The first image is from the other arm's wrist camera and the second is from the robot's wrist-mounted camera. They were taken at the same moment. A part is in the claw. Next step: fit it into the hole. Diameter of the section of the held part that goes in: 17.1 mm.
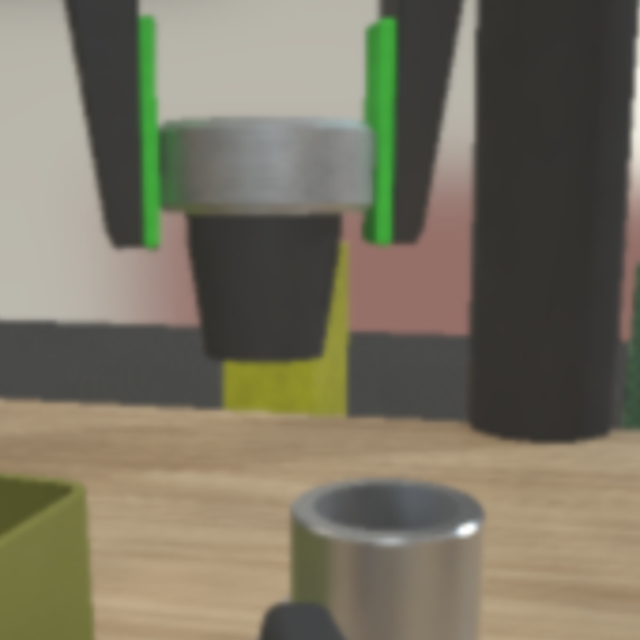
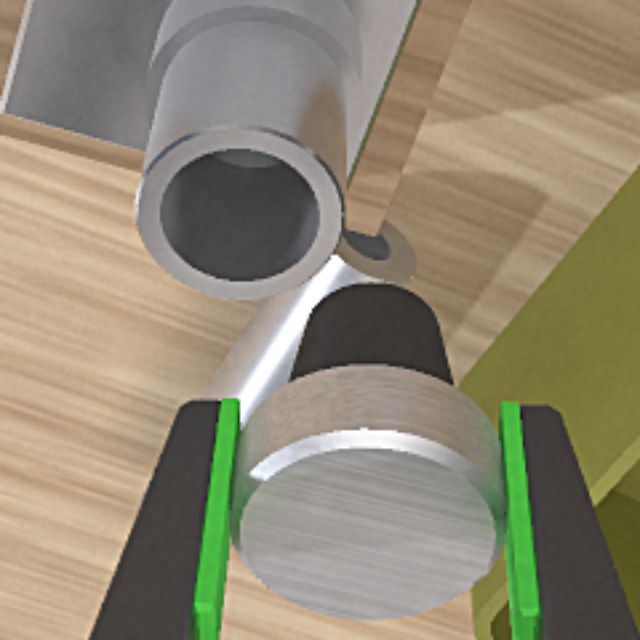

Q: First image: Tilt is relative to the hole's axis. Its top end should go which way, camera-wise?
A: Toward the camera.
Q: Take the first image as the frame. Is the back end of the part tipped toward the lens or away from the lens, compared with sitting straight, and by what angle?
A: Away from the lens, 5°
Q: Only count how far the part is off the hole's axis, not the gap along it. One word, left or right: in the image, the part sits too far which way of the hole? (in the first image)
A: left
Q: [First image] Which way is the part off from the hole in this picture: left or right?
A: left
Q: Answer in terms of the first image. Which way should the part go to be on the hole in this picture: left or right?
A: right
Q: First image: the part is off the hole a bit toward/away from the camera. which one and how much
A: toward, 2.2 mm
